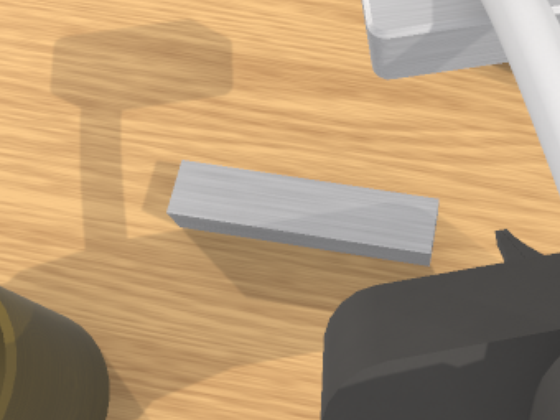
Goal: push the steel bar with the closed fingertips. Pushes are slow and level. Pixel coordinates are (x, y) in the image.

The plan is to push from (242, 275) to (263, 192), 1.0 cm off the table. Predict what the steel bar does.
It slides, and turns clockwise by about 20° (seen from above).
